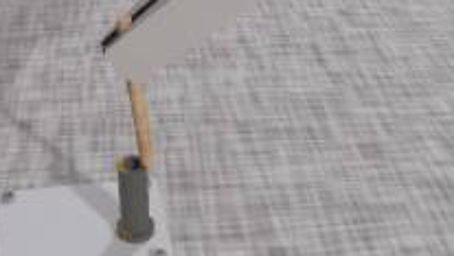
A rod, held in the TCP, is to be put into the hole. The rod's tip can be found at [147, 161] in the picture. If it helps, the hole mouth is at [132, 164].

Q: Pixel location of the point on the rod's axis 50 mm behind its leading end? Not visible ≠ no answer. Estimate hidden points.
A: [127, 42]
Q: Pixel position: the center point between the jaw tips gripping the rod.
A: [117, 62]
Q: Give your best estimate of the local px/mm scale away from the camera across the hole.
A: 1.5
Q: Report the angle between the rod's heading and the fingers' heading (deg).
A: 57°
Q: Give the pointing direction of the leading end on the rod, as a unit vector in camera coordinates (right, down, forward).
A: [0.14, 0.80, 0.58]
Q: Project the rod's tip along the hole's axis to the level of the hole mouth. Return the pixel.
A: [147, 162]
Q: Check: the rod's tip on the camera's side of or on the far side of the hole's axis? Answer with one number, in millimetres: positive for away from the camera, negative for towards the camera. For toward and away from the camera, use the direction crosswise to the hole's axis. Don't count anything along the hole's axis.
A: +0.3
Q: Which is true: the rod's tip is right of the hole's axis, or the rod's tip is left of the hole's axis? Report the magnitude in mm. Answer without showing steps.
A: right, 6.0 mm
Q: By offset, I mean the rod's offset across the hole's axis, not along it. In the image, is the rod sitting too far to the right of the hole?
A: Yes
